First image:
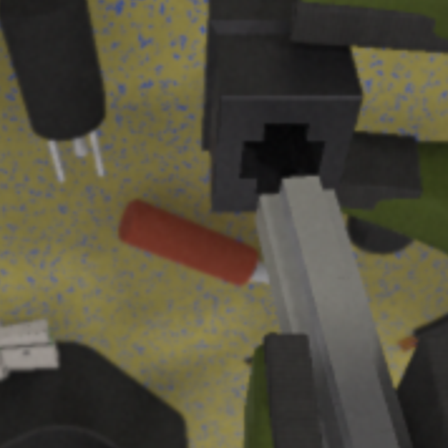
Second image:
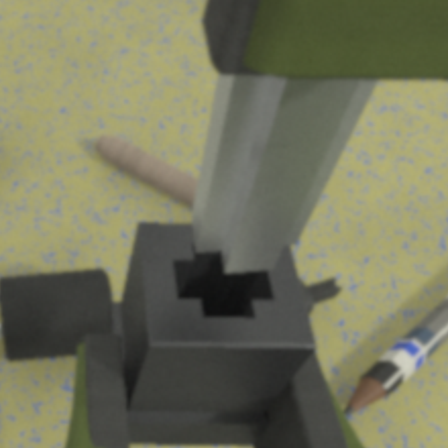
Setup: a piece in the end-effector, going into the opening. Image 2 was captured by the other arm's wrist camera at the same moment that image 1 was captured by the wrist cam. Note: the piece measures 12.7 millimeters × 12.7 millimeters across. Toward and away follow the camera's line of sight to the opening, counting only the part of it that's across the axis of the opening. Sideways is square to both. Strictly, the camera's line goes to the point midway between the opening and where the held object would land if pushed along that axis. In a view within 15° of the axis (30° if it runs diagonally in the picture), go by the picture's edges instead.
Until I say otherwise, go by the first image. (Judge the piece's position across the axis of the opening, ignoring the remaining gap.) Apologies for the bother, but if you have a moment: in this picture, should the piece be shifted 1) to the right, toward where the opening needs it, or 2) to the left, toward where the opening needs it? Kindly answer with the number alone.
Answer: 2

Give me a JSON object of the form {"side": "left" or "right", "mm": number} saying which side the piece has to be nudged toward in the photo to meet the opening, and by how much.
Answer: {"side": "left", "mm": 1.1}

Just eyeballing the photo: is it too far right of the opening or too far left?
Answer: It's too far right.

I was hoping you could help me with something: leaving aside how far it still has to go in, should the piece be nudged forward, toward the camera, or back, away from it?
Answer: forward

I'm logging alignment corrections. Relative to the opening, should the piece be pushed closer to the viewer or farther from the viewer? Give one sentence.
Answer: It should be pushed closer to the viewer.

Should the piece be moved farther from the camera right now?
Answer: No

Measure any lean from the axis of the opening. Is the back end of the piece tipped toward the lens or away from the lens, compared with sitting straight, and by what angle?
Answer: Away from the lens, 10°

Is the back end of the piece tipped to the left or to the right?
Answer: right

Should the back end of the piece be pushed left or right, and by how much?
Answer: Left, 6°

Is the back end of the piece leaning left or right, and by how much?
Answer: Right, 6°
